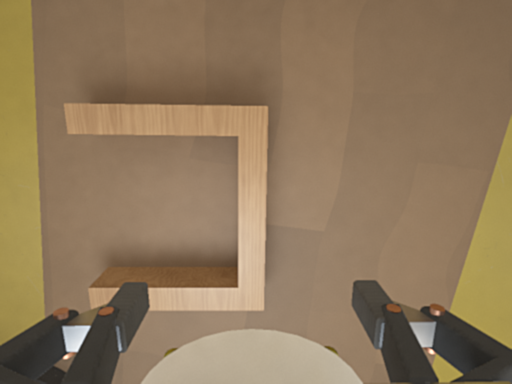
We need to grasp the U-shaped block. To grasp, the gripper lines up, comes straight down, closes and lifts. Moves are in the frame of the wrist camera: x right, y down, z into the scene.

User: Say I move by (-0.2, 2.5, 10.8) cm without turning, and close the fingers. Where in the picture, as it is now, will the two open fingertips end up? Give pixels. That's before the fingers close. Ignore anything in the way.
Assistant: (195, 280) and (304, 279)

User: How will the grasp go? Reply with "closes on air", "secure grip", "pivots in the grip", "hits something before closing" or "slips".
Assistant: hits something before closing
